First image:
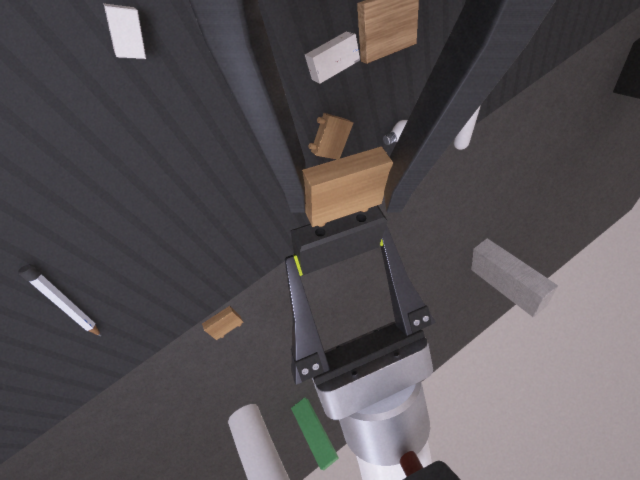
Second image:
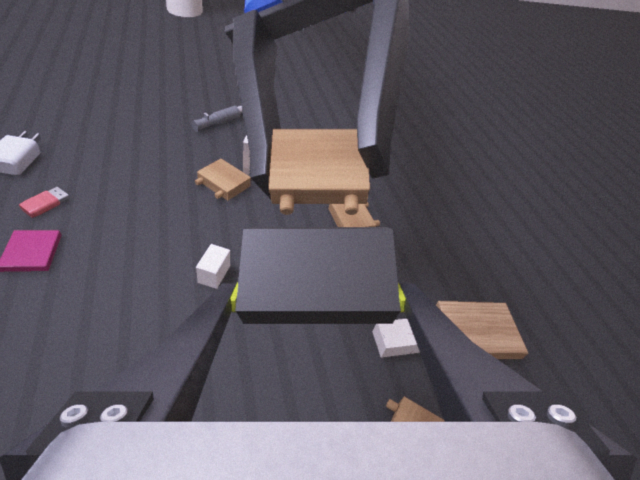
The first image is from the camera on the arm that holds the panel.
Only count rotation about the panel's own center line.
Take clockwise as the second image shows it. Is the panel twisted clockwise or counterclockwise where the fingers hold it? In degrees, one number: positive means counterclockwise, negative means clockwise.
-22

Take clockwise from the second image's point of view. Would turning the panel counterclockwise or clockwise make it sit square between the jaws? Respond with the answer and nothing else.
Counterclockwise

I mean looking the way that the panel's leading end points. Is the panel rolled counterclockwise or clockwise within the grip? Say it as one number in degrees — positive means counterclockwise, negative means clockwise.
22

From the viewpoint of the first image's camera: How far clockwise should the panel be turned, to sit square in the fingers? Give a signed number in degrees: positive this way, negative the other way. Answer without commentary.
22
